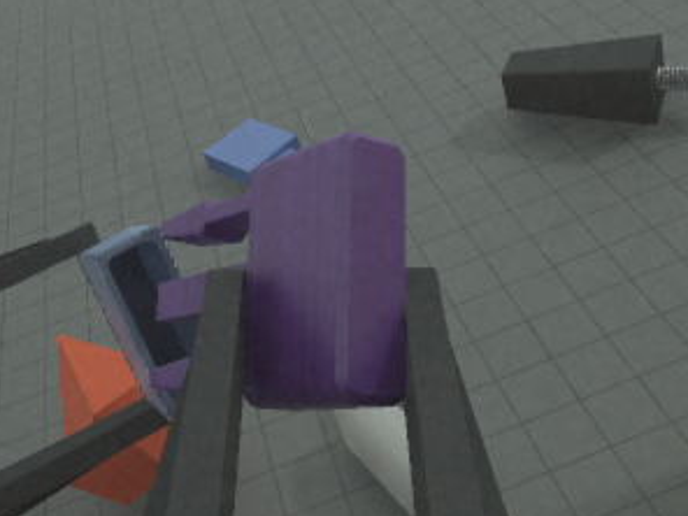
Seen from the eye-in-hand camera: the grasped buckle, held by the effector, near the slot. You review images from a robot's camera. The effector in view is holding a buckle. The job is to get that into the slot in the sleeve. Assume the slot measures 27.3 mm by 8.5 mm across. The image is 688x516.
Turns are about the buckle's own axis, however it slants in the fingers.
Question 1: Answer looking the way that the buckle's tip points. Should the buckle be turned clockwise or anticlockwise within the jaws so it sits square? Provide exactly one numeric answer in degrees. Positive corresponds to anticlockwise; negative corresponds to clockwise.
3

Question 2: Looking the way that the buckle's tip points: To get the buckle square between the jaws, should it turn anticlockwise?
yes
